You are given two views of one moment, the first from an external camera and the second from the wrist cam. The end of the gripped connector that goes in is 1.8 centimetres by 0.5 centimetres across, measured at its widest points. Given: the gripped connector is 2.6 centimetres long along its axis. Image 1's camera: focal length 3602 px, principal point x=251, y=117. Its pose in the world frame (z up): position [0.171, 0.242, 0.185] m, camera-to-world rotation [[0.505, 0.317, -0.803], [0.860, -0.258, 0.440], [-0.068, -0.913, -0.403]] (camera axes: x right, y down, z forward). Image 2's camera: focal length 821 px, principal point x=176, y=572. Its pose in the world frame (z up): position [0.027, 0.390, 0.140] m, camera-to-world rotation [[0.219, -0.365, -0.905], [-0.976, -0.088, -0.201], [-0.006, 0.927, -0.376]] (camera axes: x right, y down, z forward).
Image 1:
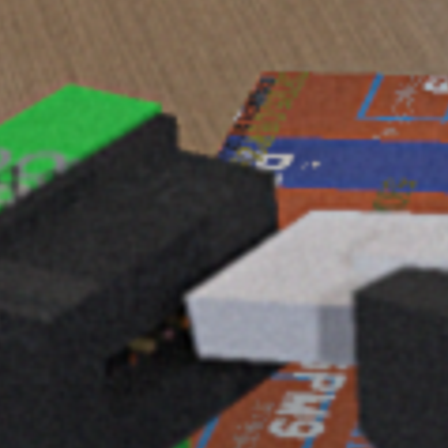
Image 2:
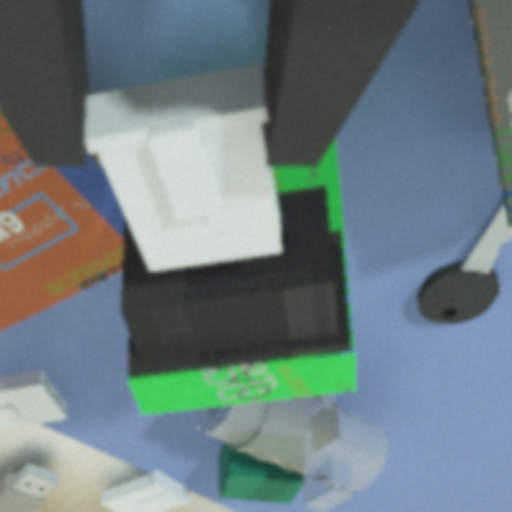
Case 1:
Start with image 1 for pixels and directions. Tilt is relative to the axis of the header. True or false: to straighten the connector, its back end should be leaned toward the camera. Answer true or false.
false

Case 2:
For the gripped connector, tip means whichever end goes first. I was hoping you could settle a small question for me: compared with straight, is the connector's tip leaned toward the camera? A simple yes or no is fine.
No

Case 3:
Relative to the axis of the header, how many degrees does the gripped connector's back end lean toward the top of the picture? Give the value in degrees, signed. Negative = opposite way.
8.7

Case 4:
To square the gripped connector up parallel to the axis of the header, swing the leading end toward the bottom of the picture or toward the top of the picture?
up

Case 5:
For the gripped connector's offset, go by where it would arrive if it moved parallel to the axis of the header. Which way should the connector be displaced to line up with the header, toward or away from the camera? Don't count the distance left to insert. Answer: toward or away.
away

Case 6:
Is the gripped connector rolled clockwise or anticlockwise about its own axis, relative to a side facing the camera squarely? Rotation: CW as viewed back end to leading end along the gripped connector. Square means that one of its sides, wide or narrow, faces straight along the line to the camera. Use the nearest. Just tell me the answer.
anticlockwise

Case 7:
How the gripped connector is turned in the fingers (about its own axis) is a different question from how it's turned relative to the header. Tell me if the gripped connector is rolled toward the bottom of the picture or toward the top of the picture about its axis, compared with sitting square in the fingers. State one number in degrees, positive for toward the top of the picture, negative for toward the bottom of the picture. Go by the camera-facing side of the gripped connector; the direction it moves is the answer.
-1.3

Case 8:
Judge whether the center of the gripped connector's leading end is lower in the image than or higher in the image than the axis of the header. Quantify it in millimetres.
6.6 mm higher

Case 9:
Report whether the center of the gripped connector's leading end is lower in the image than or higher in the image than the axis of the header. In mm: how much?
6.6 mm higher

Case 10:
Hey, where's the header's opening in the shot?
x=174, y=344

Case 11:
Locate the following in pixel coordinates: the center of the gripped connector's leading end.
x=254, y=281

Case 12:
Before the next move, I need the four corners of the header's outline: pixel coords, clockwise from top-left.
x=104, y=361, x=237, y=269, x=241, y=328, x=110, y=422

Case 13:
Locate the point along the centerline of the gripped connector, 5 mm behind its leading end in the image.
x=305, y=283

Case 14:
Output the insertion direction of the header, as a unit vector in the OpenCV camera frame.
[-0.82, -0.18, 0.54]

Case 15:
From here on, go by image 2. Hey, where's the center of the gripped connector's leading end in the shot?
x=214, y=246

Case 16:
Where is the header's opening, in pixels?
x=223, y=248

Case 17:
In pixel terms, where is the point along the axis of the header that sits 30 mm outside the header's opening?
x=183, y=61

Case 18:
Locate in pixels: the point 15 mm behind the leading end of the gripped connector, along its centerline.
x=193, y=173

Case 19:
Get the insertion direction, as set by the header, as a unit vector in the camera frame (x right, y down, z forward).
[0.21, 0.37, 0.91]

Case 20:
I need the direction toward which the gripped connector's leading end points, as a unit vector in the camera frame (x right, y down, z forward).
[0.21, 0.20, 0.96]

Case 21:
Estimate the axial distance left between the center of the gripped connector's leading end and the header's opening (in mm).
8.7

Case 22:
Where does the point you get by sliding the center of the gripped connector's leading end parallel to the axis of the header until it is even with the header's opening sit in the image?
x=224, y=289

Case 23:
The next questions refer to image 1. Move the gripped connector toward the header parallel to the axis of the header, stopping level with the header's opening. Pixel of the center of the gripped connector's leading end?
x=167, y=259

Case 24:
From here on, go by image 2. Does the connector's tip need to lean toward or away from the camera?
It needs to lean toward the camera.

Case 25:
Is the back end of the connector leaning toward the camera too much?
Yes
